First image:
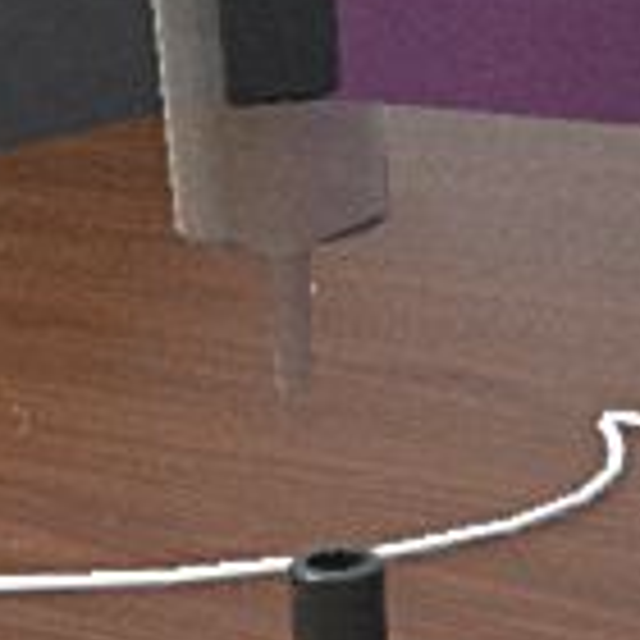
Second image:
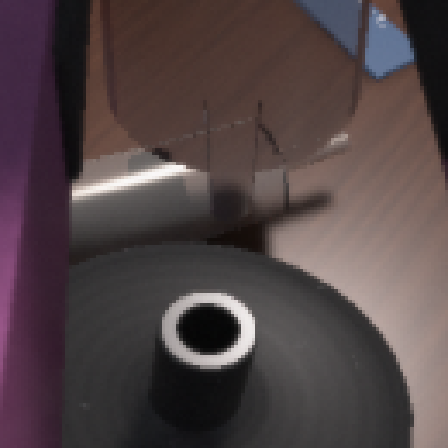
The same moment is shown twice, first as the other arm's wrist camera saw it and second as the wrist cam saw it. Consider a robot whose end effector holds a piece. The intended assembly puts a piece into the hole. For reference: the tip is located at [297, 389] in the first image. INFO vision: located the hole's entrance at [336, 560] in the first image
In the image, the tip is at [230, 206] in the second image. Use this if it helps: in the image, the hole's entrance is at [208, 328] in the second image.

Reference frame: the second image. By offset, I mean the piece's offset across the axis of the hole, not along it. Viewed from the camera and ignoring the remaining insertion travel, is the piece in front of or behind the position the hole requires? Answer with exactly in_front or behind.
behind
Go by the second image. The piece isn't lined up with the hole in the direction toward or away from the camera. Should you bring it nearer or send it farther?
Nearer
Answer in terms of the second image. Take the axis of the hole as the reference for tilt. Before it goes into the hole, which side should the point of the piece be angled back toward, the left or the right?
It should be angled back toward the left.
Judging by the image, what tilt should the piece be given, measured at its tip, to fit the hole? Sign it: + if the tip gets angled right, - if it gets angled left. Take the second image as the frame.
-5°
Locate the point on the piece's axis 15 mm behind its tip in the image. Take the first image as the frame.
[286, 248]
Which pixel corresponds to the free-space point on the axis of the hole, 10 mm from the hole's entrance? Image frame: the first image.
[332, 470]
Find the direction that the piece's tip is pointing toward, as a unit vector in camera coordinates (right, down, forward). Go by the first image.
[0.07, 0.89, 0.46]
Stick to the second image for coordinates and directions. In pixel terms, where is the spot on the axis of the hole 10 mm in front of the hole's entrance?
[218, 281]
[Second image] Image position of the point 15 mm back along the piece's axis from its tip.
[233, 104]
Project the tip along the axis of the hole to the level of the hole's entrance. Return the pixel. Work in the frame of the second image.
[212, 303]
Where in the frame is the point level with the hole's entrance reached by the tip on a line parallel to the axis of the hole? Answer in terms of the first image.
[305, 560]
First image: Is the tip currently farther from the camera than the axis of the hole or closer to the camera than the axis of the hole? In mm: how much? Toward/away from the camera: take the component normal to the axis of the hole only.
0.4 mm farther
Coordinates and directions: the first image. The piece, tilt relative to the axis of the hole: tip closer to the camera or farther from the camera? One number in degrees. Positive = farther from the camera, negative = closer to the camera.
5
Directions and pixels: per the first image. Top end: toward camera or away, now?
toward
